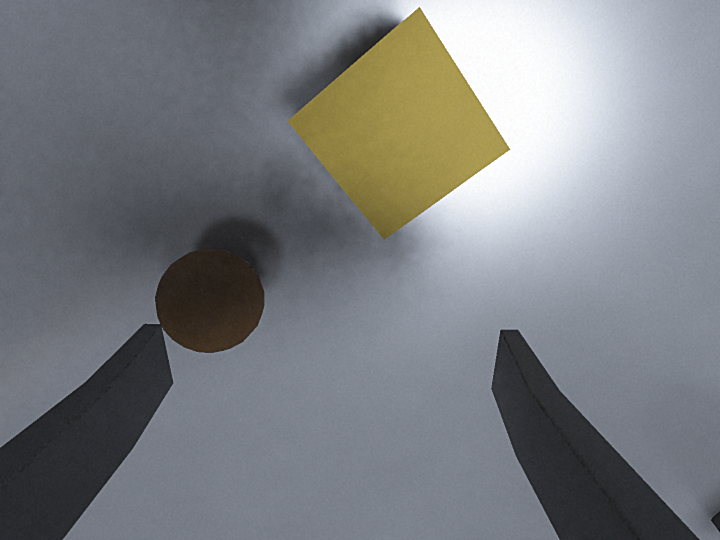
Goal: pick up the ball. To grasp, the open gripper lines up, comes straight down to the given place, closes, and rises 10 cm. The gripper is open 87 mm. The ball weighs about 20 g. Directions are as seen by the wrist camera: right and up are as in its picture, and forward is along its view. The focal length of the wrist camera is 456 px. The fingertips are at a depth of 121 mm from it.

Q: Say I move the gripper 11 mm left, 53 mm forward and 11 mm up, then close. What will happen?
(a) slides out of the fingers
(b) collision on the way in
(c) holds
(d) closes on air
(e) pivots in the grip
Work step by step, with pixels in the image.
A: Open fingertips: [195, 299] and [424, 302]
Their height above the table: 23 mm
Way in: a finger hits the ball at [181, 326].
Answer: b

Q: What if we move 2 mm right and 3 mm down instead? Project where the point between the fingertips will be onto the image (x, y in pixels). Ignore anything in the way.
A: [339, 370]

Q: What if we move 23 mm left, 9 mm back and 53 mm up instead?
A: [235, 147]

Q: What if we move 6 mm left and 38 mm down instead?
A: [307, 501]

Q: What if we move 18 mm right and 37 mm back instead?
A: [417, 398]

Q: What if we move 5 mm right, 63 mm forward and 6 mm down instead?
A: [353, 342]

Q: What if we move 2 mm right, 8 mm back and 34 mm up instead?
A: [335, 226]

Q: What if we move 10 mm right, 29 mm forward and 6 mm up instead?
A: [366, 321]

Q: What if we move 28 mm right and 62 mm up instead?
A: [434, 123]
